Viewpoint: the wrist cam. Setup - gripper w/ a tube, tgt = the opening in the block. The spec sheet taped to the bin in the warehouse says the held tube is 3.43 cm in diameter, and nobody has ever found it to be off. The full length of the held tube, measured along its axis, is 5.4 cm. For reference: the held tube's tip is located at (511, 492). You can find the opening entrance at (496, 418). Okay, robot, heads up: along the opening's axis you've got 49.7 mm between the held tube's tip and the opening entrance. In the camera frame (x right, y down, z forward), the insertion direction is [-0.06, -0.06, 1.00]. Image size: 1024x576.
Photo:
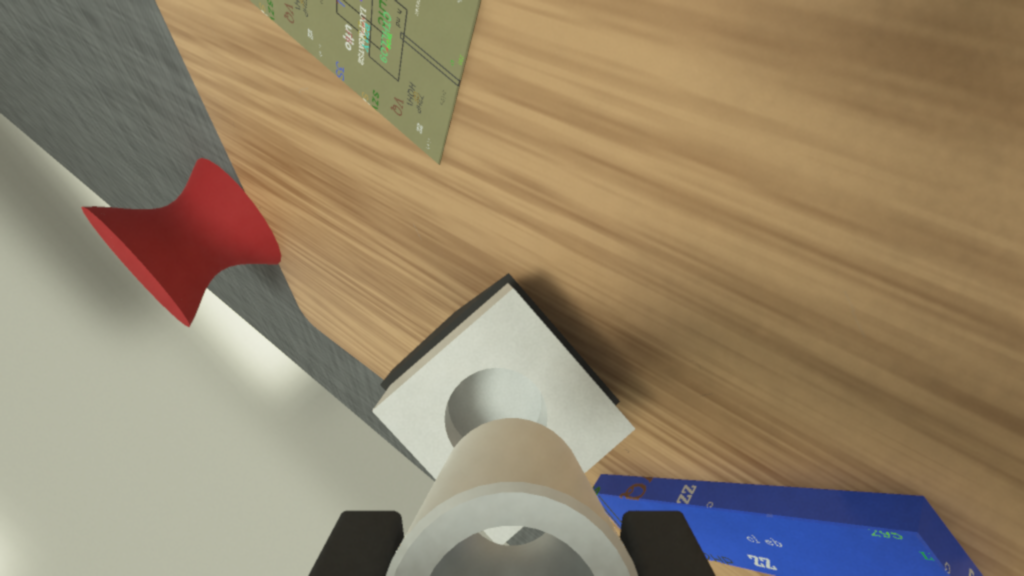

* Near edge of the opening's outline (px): (490, 368)
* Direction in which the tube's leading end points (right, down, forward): [0.00, 0.11, 0.99]
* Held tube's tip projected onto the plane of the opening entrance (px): (502, 421)
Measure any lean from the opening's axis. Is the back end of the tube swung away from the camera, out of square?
No
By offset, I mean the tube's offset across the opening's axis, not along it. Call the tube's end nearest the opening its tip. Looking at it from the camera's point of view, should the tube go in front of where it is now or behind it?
front
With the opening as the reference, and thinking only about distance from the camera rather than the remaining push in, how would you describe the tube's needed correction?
Closer to the camera
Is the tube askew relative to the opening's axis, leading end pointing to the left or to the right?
Right
